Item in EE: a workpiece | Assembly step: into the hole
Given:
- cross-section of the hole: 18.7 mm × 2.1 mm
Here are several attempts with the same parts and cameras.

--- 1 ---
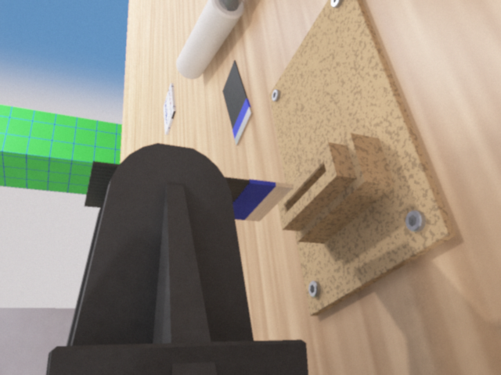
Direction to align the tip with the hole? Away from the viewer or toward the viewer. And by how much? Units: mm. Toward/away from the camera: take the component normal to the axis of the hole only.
2.0 mm toward
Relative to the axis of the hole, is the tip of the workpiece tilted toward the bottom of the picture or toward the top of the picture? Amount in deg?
0 deg
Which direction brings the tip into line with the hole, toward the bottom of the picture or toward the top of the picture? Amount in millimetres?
4.2 mm up
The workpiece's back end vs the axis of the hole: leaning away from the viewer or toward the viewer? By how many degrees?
0 deg
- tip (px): [274, 204]
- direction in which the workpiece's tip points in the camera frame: [0.92, 0.11, 0.39]

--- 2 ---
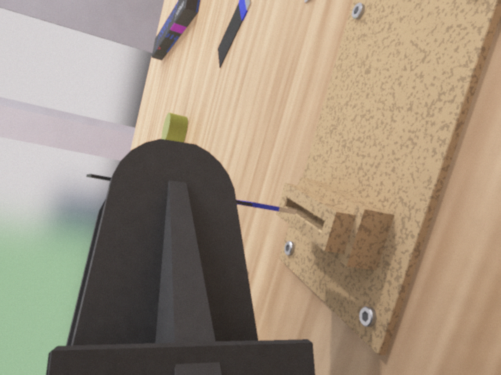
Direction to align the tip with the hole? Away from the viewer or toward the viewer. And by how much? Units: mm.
0.1 mm away
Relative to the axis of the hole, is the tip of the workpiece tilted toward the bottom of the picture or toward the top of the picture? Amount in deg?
0 deg
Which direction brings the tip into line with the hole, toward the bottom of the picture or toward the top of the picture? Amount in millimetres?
0.1 mm up
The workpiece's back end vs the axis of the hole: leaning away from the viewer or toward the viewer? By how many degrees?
0 deg
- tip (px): [277, 209]
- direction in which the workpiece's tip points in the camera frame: [0.90, 0.18, 0.39]

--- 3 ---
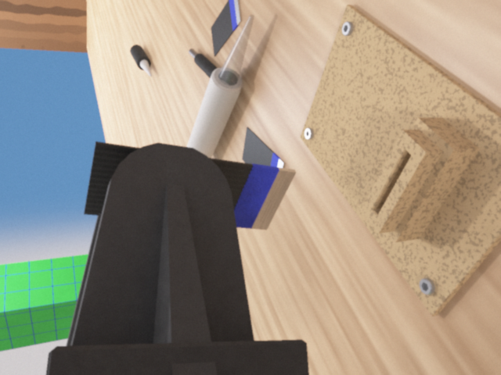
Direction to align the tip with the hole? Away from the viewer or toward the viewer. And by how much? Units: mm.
5.6 mm toward
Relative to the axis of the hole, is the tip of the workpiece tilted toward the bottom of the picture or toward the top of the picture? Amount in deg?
10 deg down
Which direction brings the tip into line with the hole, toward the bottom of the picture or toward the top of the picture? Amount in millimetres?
1.8 mm up
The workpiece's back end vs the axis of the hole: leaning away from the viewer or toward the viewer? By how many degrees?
0 deg
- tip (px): [280, 201]
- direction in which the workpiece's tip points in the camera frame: [0.91, 0.11, 0.39]

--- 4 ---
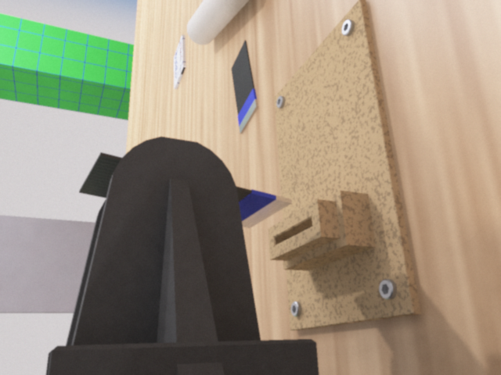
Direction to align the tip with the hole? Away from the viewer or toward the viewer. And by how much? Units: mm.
3.4 mm away
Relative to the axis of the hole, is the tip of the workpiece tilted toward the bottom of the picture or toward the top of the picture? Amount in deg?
6 deg down
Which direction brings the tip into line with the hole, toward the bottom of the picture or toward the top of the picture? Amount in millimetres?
3.7 mm down
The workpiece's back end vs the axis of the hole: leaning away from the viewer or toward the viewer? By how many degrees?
5 deg toward
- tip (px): [269, 214]
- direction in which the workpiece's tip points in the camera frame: [0.86, 0.22, 0.46]

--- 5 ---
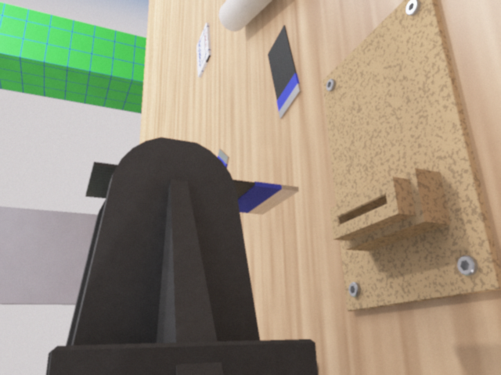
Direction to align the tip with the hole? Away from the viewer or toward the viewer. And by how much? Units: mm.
0.0 mm
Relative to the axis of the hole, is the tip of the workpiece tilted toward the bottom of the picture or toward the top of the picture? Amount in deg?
0 deg
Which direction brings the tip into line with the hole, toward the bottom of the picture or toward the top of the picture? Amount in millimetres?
0.0 mm
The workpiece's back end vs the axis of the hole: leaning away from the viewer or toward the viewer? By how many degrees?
0 deg
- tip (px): [279, 201]
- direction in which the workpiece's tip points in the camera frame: [0.91, 0.11, 0.39]

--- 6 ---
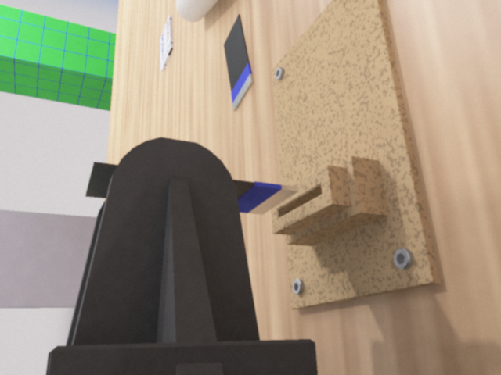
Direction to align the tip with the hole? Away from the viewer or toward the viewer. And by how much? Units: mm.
0.2 mm away
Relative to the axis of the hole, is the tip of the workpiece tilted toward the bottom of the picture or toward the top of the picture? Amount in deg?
0 deg
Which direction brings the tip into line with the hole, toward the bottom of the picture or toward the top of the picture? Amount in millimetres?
0.3 mm up
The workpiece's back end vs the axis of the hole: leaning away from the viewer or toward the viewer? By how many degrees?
2 deg away
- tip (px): [279, 201]
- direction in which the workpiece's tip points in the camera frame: [0.91, 0.11, 0.39]

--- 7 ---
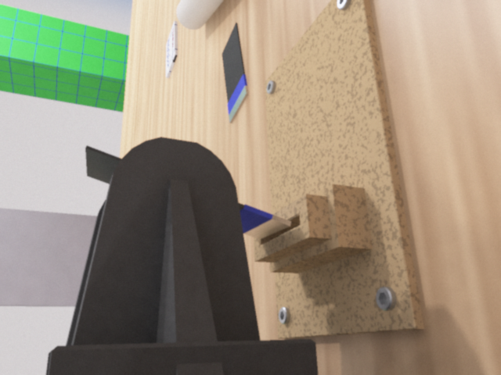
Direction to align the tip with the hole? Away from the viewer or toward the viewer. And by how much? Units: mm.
0.3 mm away
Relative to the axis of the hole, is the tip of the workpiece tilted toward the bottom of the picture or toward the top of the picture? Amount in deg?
15 deg down
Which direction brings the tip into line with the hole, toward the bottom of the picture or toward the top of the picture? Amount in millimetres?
0.1 mm up
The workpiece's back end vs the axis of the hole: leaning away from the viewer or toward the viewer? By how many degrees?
8 deg away
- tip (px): [274, 231]
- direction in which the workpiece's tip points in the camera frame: [0.91, 0.36, 0.22]

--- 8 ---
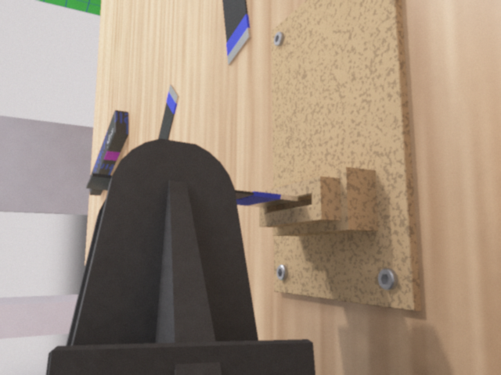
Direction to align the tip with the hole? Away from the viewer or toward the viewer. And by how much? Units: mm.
2.2 mm toward
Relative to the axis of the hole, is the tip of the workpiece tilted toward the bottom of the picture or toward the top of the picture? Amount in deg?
2 deg down
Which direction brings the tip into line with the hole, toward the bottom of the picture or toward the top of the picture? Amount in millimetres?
0.3 mm down
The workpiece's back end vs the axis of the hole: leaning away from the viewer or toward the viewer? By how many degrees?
4 deg away
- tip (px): [278, 202]
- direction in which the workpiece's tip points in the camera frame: [0.91, 0.11, 0.39]
